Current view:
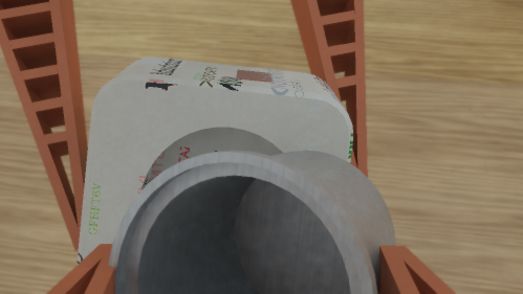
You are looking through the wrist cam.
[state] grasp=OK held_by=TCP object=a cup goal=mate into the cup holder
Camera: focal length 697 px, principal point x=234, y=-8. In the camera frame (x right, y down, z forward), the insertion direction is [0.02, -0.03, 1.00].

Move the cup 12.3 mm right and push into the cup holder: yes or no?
No. That move goes the wrong way. Swing the cup's rear end 19 degrees right and 10 degrees farther from the camera, pivoting on its leading end. Shift the cup 12.3 mm left. Then push it straight in.
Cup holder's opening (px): x=222, y=210
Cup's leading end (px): x=309, y=236
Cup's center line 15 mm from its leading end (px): x=276, y=262
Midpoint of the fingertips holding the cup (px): x=251, y=274
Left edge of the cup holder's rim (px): x=138, y=213
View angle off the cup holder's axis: 19 degrees
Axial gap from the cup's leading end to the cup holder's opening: 13.8 mm
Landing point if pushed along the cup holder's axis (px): x=302, y=202
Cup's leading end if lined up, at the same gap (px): x=218, y=245
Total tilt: 21 degrees
